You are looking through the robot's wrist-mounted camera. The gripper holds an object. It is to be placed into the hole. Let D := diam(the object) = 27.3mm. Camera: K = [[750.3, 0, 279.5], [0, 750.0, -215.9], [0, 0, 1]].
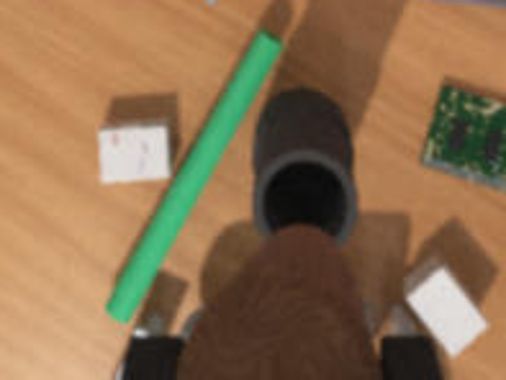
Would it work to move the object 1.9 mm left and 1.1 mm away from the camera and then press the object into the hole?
No. That move goes the wrong way. Swing the object's tail end 21° away from the camera, pivoting on its leading end. Move the object 1.9 mm right and 1.1 mm away from the camera. Then slide it straight in.
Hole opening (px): (305, 205)
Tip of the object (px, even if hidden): (301, 285)
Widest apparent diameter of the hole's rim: 91 px
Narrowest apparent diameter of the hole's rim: 86 px
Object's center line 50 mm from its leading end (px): (294, 316)
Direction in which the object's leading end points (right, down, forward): [0.05, 0.46, 0.88]
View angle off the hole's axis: 23°
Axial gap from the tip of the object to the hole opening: 48.9 mm
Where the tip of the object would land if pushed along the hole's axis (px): (299, 201)
